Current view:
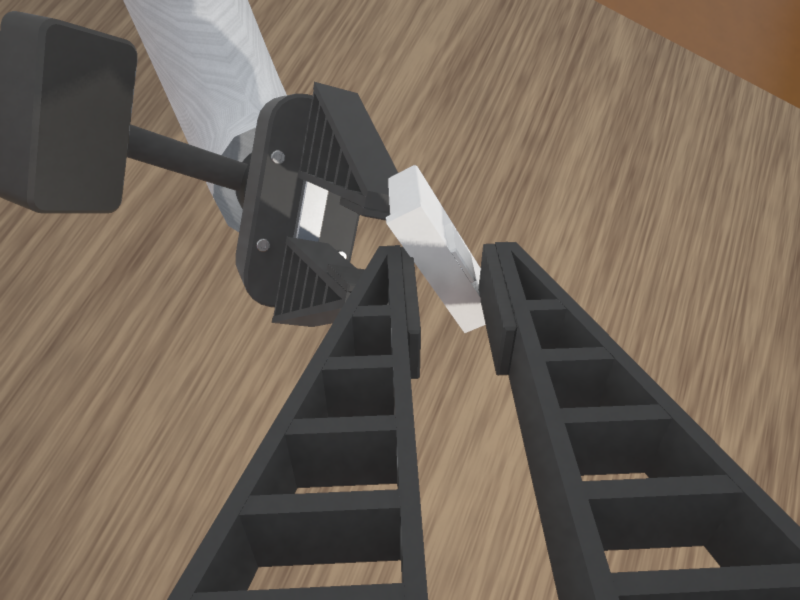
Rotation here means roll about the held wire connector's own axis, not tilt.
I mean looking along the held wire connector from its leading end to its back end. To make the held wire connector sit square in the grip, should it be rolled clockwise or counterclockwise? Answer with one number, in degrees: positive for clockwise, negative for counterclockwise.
-29

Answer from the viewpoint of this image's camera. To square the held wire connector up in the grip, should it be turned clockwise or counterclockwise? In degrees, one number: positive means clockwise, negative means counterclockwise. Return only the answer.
+29

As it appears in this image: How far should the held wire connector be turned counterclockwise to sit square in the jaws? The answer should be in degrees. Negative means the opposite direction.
-29

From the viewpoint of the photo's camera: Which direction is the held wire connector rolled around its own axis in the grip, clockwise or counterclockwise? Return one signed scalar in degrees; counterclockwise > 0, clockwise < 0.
+29
